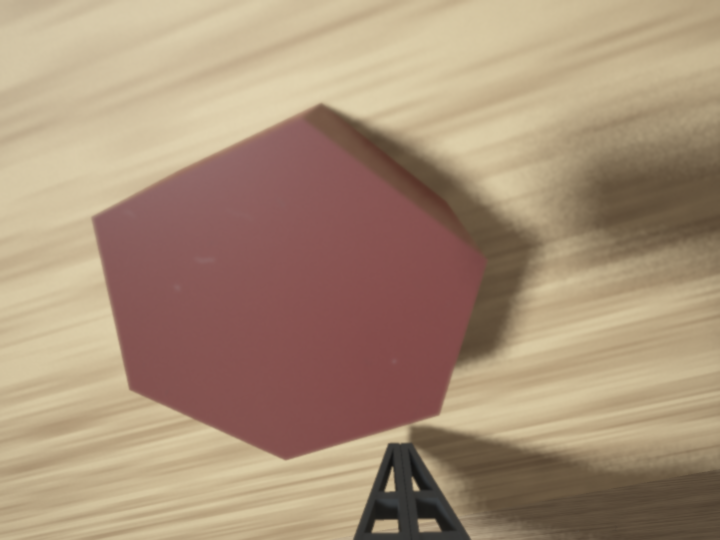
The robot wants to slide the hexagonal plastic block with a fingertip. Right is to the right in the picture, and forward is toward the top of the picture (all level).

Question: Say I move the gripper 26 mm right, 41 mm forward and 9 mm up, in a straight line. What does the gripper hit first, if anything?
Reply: Nothing

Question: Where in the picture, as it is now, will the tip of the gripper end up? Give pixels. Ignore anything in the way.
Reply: (525, 368)

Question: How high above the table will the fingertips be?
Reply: 18 mm

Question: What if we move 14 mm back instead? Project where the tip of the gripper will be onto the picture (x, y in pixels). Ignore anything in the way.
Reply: (397, 481)

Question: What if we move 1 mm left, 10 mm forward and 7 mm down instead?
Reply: (395, 410)
